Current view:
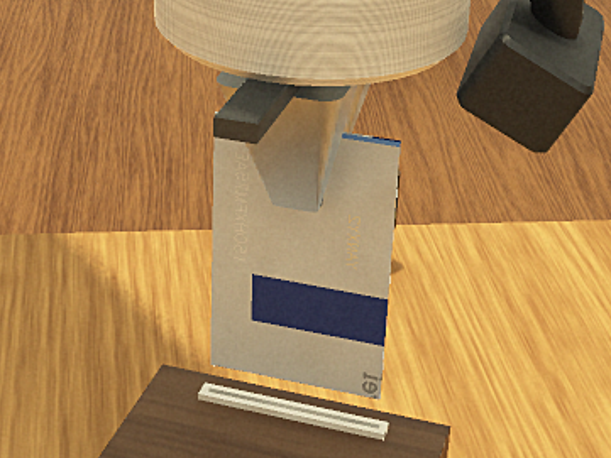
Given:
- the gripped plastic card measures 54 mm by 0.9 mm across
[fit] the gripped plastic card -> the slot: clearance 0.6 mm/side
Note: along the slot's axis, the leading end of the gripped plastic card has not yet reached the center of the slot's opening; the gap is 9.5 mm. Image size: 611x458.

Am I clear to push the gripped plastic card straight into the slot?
Yes. It's lined up and straight, so push it straight in.

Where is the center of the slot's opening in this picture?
(292, 407)

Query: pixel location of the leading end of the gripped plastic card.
(294, 381)

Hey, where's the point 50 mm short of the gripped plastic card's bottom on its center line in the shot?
(300, 238)

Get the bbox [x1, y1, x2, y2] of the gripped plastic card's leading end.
[214, 364, 376, 399]

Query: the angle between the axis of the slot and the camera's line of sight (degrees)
54°

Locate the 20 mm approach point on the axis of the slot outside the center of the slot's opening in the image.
(295, 353)

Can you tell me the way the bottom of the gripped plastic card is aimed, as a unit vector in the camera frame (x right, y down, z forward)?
[-0.02, 0.90, 0.44]

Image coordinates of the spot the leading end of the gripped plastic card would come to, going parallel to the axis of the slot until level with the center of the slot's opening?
(292, 407)

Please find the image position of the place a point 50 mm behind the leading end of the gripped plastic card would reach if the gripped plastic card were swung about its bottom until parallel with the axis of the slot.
(301, 238)

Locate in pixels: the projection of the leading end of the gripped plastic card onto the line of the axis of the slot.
(293, 382)
